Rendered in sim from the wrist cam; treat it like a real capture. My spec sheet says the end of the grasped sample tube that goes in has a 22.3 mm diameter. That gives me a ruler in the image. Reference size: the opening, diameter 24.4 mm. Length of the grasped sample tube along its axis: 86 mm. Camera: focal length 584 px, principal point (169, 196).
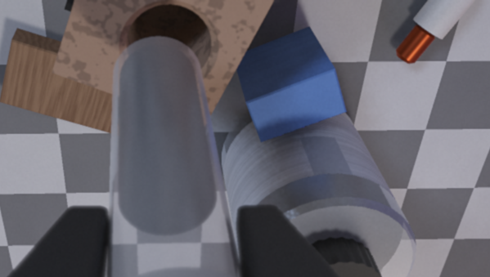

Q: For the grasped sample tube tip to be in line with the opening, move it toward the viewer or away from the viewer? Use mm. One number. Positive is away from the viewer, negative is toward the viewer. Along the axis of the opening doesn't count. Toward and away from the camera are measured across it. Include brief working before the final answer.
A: Tip at (157, 75), opening at (168, 48)
Gap along the axis ≈ 21.0 mm
Pushed straight in, it lands at (158, 38)
Its miss has a component of 10.2 px toward the viewer
Scale that way ≈ 3.29 px/mm
Offset = 10.2 / 3.29 = 3.1 mm
Final answer: 3.1
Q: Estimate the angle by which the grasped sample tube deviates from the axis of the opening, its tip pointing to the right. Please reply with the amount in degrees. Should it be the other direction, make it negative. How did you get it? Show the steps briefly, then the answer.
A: Tip at (157, 75)
50 mm back along its center line: (168, 209)
If it were straight, that would be at (152, 208)
The difference has a component of 15.8 px to the right
At about 5.31 px/mm, that's 15.8 / 5.31 = 3.0 mm
Its rear end leans asin(3.0 / 50) = 3° that way, so its tip points to the left
Final answer: -3
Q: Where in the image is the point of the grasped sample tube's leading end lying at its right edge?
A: (196, 75)
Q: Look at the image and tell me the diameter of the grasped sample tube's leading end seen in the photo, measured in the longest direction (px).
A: 79 px
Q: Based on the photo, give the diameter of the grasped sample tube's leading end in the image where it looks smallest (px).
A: 70 px
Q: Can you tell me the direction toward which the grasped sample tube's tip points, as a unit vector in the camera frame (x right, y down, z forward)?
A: [-0.06, -0.66, 0.75]
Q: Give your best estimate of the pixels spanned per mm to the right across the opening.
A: 3.5
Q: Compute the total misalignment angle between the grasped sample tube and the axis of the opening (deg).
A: 3°
